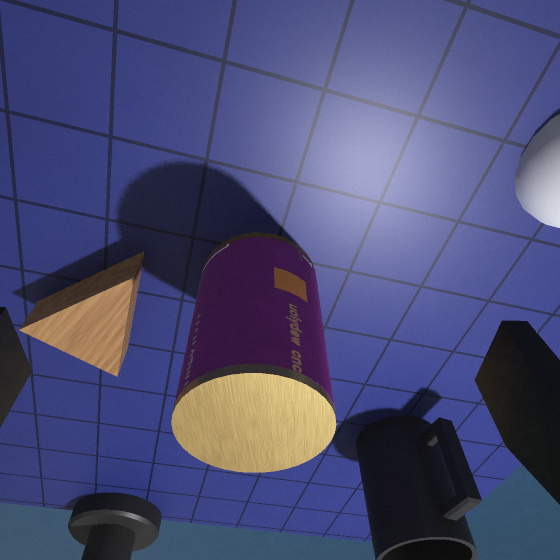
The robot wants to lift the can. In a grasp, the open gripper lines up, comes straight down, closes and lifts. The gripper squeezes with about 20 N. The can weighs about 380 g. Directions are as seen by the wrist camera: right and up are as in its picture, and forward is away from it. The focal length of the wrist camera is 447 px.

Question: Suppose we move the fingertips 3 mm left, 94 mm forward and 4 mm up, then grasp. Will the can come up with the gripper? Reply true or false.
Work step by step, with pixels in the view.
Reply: Open fingertips: (139, 301) and (381, 307)
Their height above the table: 82 mm
Way in: clear.
Between the pads: nothing. They close 3 mm to the side of it.
Answer: false
